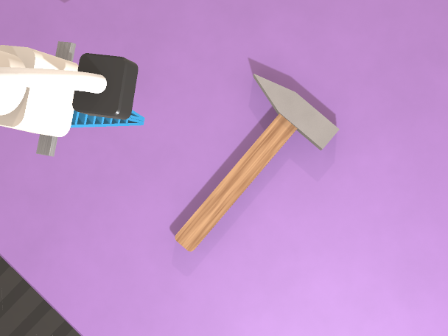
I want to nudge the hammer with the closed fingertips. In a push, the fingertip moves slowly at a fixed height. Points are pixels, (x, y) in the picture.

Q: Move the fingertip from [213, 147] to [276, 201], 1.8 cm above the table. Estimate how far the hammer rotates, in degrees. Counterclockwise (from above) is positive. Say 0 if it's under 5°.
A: 36
